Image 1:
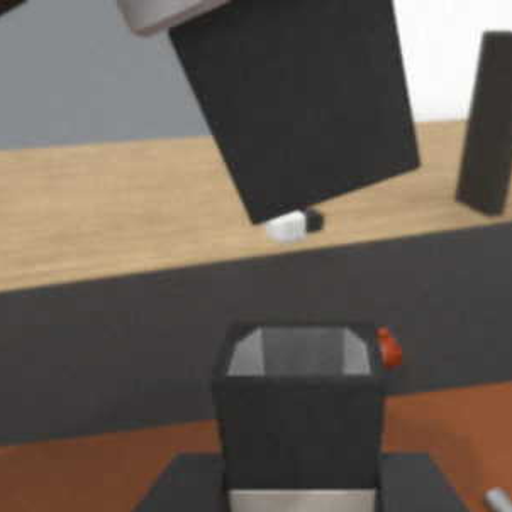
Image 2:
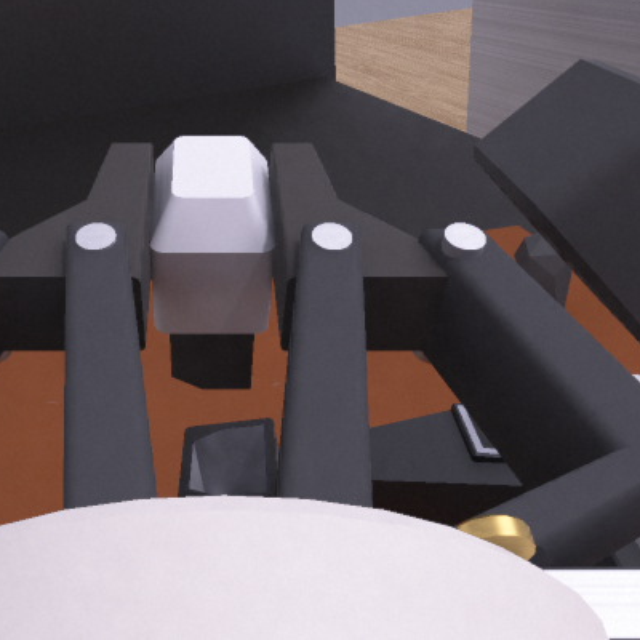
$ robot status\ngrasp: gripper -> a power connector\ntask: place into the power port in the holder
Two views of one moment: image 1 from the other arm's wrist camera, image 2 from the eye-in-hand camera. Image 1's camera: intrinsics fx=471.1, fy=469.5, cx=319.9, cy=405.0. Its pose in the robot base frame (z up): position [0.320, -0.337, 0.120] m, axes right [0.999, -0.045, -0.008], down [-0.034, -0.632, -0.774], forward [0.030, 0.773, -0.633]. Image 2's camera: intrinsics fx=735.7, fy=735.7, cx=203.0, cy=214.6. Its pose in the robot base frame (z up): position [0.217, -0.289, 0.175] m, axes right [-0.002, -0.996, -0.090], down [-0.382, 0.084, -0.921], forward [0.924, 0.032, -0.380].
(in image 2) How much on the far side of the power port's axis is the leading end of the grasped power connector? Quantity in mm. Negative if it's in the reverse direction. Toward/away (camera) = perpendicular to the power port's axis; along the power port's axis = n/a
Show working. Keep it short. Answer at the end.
Image 2: tip at x=210, y=349, power port at x=228, y=460
Image 1: tip at x=330, y=176, power port at x=300, y=349
Let g be the gap along the axis, d the offset away from image 2's camera, and s the offset to the right in image 2
s ≈ 0.7 mm
In image 2 it looks 18.0 mm out along the axis: 0.76 g + 0.65 d = 18.0
In image 1 it looks 3.7 mm across the axis (right is positive): 1.0 d + 0.09 s = 3.7
Solving: g = 20.6 mm, d = 3.6 mm
Final answer: 3.6

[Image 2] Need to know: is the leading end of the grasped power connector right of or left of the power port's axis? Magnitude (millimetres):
Right, 0.7 mm

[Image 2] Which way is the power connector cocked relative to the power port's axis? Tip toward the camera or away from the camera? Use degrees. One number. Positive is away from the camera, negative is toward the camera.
19

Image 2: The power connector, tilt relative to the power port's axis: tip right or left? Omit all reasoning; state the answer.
Left

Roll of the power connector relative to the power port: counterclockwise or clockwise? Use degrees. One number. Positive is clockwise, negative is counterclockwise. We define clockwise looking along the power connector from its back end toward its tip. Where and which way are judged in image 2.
-1
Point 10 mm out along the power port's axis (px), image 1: x=298, y=273
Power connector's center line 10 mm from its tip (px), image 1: x=297, y=65
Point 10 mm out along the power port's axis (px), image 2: x=218, y=413
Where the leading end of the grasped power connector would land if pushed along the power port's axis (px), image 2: x=229, y=446
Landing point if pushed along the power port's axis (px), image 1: x=329, y=349

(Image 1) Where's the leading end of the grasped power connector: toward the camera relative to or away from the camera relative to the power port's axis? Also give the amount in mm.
Toward, 0.2 mm

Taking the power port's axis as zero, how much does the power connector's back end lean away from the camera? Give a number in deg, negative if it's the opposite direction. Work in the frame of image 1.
-10
